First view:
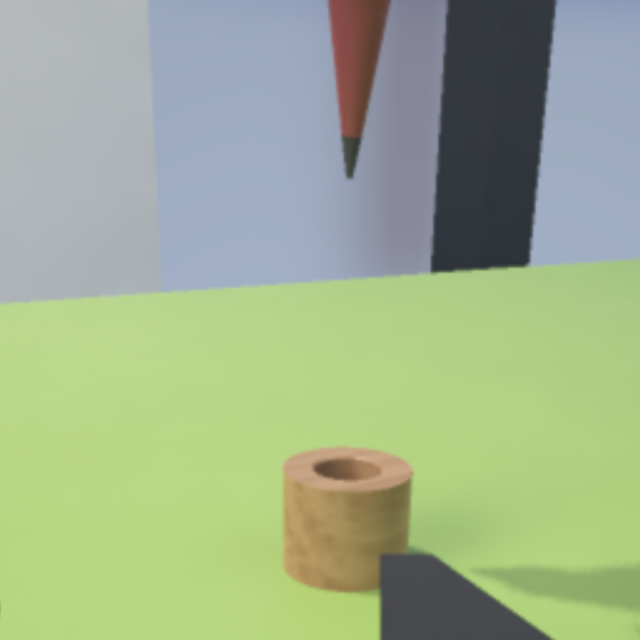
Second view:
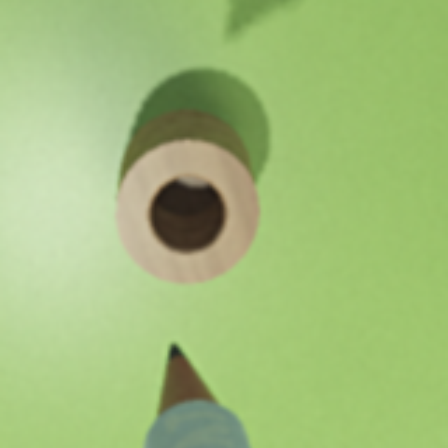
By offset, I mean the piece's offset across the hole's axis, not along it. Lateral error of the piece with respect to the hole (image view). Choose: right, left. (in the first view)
Left
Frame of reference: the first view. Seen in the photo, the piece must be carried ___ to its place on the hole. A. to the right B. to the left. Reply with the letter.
A
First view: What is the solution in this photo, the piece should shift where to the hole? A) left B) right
B
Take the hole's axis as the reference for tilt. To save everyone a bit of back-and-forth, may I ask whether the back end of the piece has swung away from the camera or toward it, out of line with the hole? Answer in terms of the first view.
Toward
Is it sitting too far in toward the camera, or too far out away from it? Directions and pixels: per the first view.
Too far out away from it
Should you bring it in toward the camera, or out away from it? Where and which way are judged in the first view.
In toward the camera
